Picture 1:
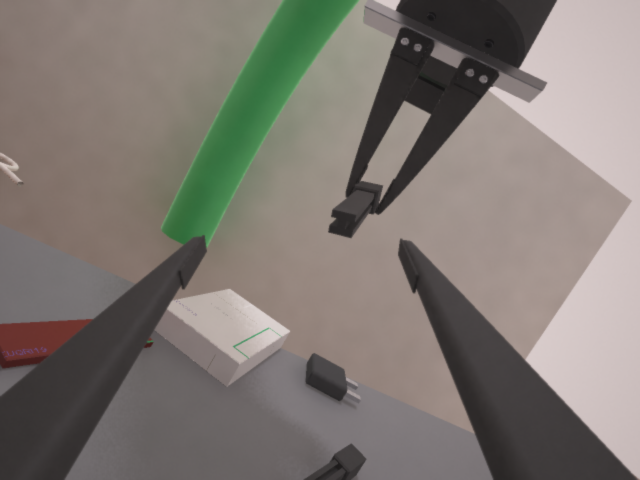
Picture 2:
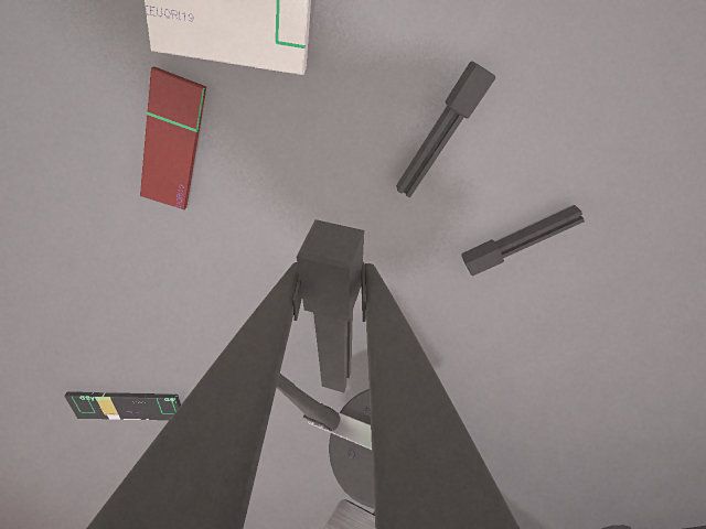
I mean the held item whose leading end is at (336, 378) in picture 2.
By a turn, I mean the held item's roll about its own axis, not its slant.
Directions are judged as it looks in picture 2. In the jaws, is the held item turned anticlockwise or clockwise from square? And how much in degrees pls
clockwise, 16°

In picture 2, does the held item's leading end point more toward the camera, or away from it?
away

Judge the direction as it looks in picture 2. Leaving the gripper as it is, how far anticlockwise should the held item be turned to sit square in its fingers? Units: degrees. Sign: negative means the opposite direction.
16

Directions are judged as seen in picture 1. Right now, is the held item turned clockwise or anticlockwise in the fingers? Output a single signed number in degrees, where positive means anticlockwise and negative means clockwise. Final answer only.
16
